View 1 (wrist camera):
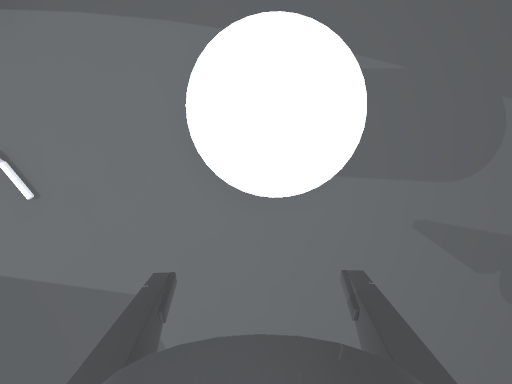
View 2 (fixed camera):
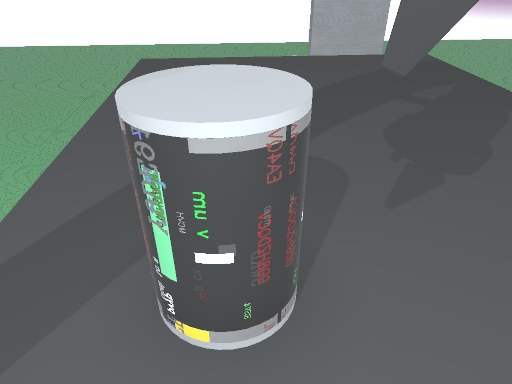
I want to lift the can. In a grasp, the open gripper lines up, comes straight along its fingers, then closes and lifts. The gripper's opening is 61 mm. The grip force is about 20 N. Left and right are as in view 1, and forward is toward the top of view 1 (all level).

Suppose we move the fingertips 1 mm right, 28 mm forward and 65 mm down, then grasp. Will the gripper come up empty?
Yes.

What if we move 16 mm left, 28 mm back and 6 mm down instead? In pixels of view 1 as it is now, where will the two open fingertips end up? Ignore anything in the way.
(142, 335) and (293, 334)

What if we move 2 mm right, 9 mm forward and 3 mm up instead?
(179, 256) and (348, 254)

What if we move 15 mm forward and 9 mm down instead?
(180, 230) and (336, 228)

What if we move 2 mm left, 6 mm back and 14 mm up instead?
(162, 309) and (344, 307)

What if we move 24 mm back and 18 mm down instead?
(188, 312) and (327, 310)

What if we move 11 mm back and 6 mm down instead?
(181, 296) and (335, 294)

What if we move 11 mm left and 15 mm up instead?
(131, 295) and (317, 293)

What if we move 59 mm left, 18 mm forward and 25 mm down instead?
(54, 214) and (193, 213)
